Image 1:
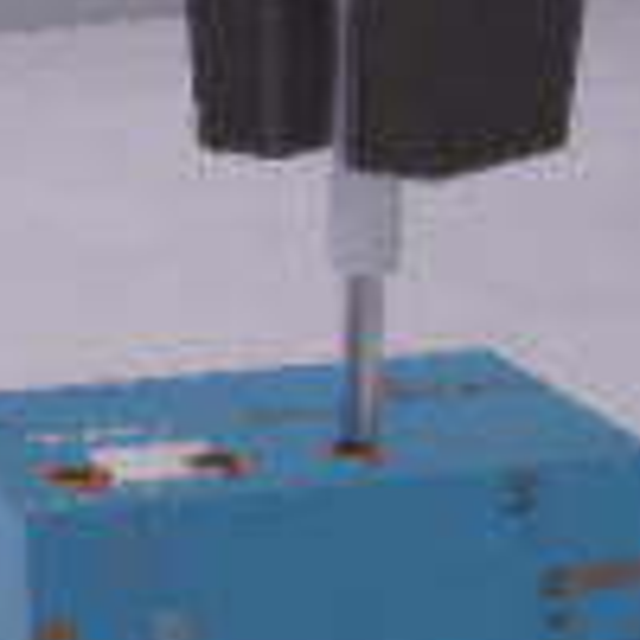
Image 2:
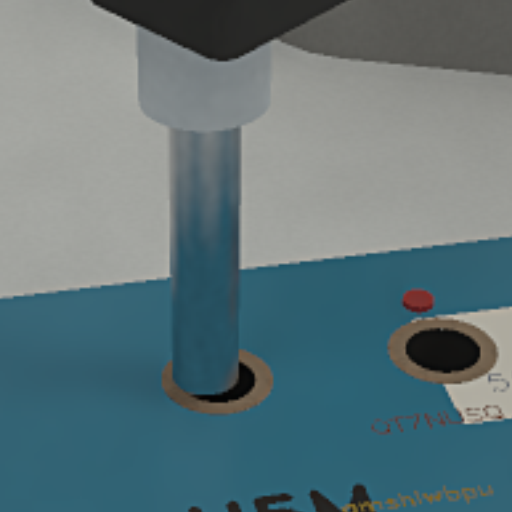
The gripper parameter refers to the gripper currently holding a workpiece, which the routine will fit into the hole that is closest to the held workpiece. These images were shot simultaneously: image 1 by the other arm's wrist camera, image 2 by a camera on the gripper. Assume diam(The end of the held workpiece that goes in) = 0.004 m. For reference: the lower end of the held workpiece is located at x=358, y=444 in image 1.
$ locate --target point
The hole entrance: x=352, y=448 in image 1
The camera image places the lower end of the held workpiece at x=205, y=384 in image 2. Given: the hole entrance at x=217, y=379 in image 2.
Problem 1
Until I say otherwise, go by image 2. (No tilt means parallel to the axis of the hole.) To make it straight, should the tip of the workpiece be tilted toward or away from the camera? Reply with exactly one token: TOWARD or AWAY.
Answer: AWAY
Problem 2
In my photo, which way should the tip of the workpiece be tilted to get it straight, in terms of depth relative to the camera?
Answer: Away from the camera
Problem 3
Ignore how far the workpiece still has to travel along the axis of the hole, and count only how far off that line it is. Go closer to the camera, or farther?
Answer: Farther.
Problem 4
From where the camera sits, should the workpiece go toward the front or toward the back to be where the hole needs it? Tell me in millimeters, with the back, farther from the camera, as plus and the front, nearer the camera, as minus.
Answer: +0.7 mm
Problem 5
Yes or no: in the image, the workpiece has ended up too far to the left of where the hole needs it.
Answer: Yes
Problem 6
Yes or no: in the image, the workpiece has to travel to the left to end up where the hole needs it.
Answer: No
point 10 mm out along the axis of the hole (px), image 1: x=352, y=350
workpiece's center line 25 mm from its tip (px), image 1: x=367, y=199
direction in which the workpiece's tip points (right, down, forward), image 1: [-0.01, 0.96, 0.29]
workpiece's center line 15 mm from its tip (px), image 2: x=204, y=151
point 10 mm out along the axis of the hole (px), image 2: x=221, y=234
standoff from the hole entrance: 0.2 mm
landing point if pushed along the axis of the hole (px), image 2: x=205, y=386
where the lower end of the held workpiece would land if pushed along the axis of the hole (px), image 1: x=358, y=446
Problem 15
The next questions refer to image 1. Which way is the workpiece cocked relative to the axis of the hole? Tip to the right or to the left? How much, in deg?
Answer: left, 1.4°
